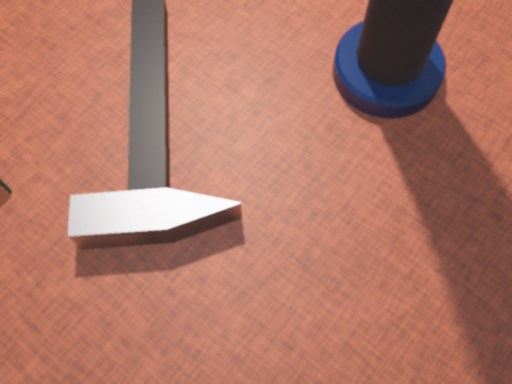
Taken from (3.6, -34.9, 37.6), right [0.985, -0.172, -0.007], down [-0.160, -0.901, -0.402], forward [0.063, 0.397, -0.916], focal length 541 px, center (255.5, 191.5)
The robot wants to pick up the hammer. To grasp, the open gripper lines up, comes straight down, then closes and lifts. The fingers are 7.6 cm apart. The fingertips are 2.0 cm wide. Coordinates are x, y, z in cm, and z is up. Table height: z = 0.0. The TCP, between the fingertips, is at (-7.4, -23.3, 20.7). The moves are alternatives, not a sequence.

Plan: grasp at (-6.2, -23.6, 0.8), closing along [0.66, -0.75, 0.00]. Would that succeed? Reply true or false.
false

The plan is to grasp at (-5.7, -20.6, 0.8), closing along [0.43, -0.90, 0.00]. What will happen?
It swings in the fingers, since they grip too far from its center of mass.
